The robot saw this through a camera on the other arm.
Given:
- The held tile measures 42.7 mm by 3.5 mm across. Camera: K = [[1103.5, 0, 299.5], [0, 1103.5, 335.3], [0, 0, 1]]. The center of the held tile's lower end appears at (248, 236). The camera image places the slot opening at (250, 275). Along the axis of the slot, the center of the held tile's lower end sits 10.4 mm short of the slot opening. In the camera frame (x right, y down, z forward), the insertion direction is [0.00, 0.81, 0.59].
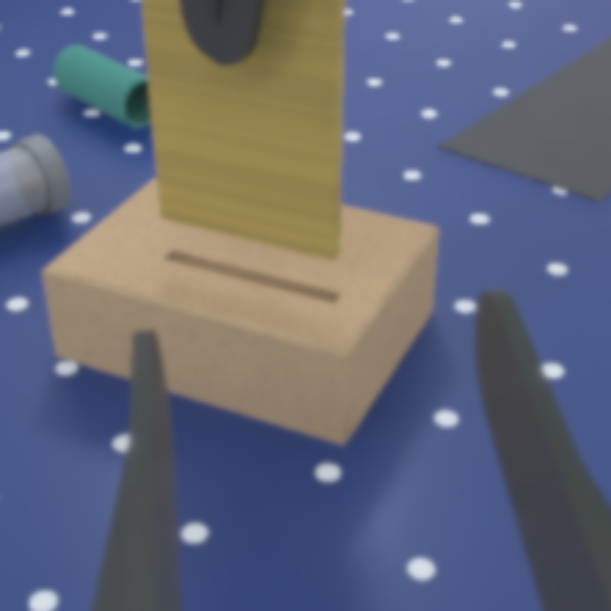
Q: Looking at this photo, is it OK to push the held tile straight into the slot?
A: Yes. It's lined up and straight, so guide it straight in.

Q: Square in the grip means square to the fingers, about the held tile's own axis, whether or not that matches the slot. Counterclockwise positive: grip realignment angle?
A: -18°

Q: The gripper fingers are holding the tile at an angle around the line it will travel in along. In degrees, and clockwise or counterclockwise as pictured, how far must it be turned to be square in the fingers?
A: 18 degrees, clockwise

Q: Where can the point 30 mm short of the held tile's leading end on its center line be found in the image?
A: (243, 109)

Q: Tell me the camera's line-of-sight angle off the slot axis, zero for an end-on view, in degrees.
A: 57°

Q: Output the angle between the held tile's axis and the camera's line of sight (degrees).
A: 59°

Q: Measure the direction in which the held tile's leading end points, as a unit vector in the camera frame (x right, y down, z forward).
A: [0.00, 0.81, 0.59]

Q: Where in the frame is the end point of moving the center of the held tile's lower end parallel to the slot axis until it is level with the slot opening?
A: (249, 275)
